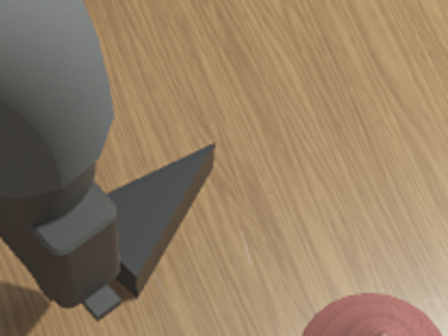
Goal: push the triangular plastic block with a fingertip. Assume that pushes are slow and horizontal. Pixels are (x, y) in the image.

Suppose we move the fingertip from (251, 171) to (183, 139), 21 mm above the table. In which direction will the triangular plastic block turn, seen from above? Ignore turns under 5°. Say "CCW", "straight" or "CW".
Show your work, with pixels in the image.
In the image, it goes mostly left.
The center of mass is at (140, 221). Projected to the push's height, it's at (140, 216).
The push's line passes above the center of mass.
Pushing left, above the center of mass, turns it counterclockwise.
Answer: CCW
